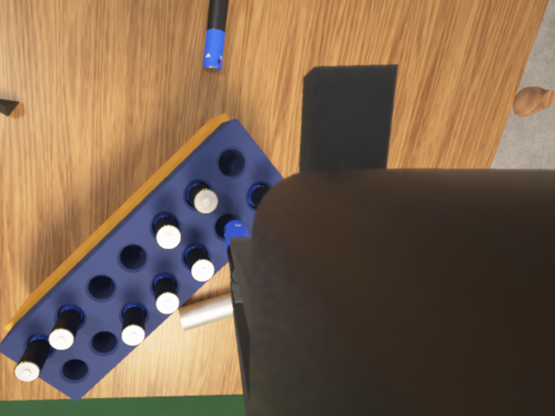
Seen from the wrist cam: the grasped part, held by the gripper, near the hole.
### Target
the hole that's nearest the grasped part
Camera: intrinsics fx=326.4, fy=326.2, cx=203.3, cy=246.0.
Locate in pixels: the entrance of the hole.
(228, 227)

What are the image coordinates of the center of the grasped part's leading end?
(235, 230)

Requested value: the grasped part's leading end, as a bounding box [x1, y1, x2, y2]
[224, 219, 246, 239]

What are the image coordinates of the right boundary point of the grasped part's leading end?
(246, 230)

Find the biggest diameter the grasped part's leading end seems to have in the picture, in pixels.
23

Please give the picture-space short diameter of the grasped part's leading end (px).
20

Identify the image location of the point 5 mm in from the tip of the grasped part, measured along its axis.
(236, 233)

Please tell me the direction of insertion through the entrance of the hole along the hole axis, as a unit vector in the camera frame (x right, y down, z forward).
[-0.18, -0.29, 0.94]

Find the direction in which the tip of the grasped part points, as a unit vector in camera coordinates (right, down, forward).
[-0.01, -0.49, 0.87]

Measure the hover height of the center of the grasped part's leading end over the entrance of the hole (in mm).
9

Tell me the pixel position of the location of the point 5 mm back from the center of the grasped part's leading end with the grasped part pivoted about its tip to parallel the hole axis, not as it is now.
(237, 232)

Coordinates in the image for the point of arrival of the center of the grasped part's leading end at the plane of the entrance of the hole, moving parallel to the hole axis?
(231, 226)

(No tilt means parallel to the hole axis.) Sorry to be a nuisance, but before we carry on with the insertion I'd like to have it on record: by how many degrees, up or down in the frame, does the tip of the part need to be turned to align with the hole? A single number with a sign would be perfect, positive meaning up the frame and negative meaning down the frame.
-13°

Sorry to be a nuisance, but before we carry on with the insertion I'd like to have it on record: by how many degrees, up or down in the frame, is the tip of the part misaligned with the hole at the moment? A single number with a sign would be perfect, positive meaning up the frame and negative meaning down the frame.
+13°

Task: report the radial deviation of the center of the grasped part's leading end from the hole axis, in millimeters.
2
